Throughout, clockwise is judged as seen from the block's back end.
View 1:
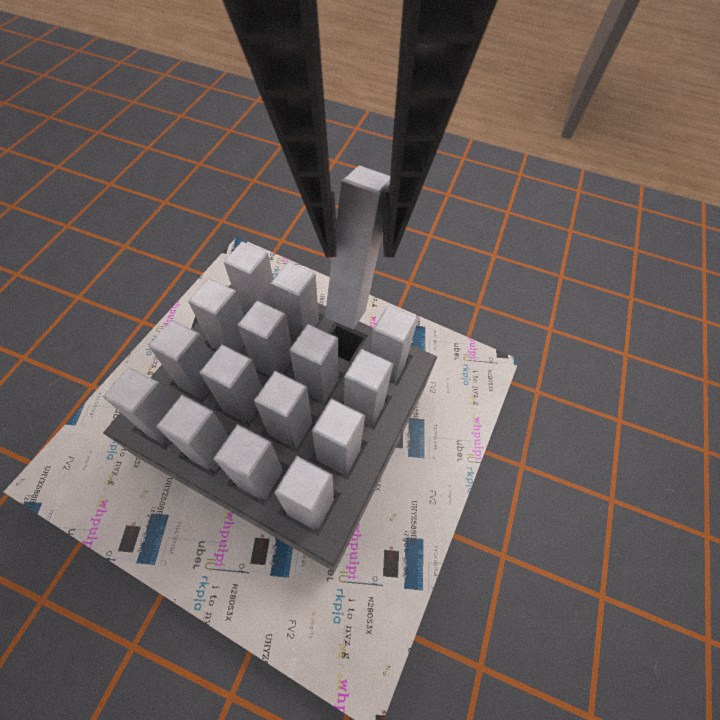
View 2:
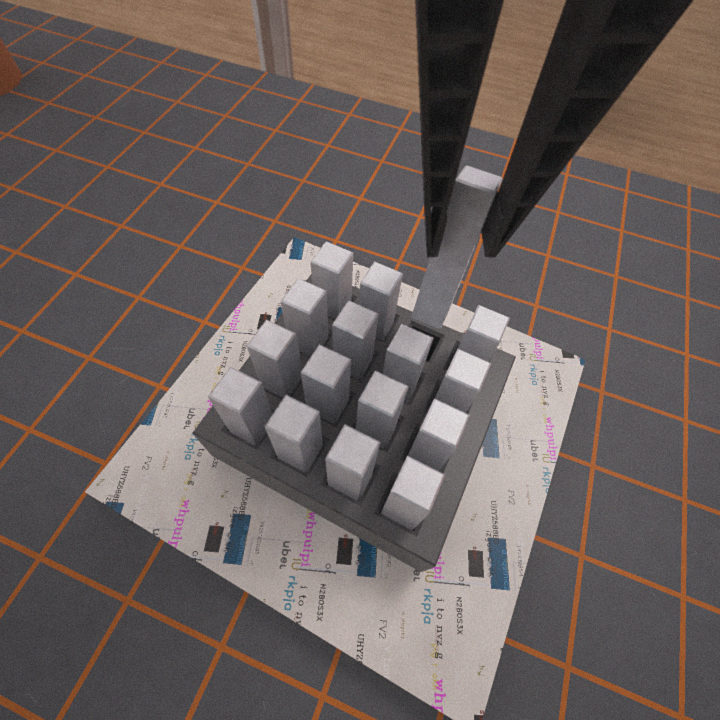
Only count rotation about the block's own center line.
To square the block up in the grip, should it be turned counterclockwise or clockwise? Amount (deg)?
counterclockwise, 24°
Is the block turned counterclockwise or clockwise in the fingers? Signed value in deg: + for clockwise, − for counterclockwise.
+24
